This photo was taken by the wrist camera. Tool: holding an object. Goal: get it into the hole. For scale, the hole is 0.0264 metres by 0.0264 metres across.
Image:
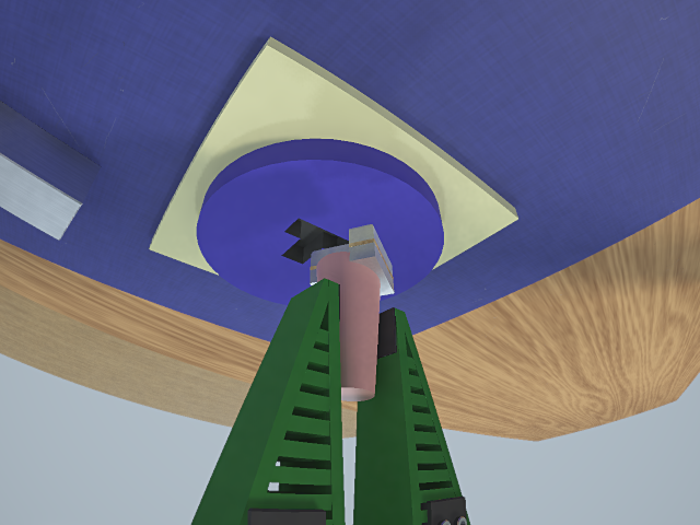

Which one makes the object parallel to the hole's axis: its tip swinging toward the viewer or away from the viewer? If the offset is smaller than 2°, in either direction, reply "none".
none

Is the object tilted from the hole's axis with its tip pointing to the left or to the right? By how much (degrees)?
0°

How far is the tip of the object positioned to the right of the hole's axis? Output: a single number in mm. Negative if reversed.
15

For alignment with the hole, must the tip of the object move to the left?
yes

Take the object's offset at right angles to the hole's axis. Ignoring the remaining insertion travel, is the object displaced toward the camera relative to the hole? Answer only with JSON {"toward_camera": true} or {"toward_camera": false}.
{"toward_camera": true}

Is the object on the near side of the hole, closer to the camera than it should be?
Yes

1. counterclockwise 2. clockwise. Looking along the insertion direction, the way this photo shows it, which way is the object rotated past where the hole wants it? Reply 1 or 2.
2

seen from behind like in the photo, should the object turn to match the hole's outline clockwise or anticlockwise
anticlockwise

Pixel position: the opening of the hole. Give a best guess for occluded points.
(308, 246)

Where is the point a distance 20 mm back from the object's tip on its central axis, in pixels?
(349, 306)

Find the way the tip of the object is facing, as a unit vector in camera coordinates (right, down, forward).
[-0.02, -0.84, 0.54]

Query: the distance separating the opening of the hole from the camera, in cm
16.4 cm

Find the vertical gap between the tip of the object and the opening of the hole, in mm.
22 mm

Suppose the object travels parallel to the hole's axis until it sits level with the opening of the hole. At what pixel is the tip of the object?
(348, 200)

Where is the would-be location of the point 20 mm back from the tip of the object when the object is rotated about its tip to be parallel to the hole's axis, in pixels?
(349, 305)

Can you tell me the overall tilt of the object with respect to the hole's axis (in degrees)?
0°
